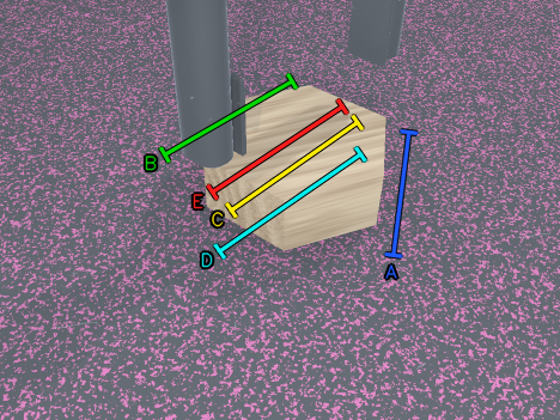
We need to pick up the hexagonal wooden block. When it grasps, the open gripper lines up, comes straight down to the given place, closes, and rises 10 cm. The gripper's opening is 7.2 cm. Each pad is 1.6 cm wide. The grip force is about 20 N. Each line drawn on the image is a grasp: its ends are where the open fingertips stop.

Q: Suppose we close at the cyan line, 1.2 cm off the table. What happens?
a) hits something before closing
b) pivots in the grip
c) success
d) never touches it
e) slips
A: a
